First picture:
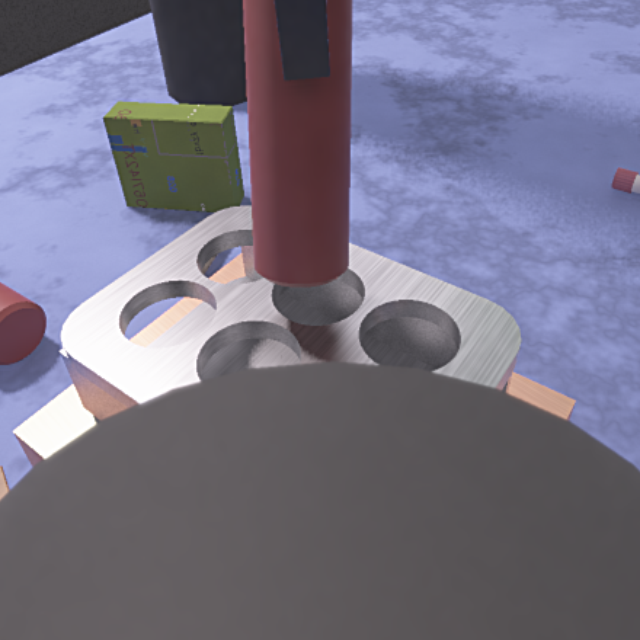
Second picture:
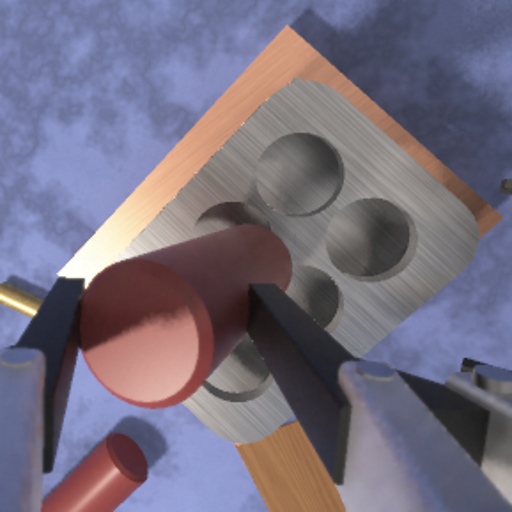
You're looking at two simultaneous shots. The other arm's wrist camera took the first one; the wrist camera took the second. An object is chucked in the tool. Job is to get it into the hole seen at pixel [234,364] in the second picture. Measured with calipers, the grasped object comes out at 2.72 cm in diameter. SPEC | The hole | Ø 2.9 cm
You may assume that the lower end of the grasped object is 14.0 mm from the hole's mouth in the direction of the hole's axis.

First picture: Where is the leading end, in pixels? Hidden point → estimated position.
[301, 270]

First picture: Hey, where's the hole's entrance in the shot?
[168, 312]

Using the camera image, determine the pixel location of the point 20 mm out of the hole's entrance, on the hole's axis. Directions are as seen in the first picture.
[154, 260]

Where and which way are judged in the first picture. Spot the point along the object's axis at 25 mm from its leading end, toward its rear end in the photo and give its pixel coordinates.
[300, 186]

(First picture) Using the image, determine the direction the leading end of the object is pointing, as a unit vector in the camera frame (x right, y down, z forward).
[-0.01, 0.94, 0.35]

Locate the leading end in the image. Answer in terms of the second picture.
[250, 265]

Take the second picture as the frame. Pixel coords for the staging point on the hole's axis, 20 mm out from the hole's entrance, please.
[236, 390]

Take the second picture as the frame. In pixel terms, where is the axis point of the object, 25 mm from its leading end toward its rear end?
[229, 277]

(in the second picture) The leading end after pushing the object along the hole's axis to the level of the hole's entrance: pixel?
[247, 255]

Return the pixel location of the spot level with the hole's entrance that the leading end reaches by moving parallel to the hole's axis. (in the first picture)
[304, 305]

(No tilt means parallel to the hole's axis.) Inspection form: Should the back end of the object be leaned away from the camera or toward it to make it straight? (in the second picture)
The back end should be leaned 7° away from the camera.

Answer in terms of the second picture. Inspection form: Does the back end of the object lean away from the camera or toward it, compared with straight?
The back end leans 7° toward the camera.

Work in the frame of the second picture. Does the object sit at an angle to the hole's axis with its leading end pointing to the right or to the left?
Right

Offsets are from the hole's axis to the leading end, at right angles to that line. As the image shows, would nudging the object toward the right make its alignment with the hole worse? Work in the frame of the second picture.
Yes

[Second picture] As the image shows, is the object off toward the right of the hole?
Yes

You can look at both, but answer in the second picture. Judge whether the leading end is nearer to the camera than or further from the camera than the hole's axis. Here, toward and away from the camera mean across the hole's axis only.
Nearer

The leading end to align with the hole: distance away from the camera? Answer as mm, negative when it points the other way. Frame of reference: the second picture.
+39.8

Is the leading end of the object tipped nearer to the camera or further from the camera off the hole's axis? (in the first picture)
Nearer

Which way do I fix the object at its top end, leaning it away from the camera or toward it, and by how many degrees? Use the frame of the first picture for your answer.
Toward the camera, 16°
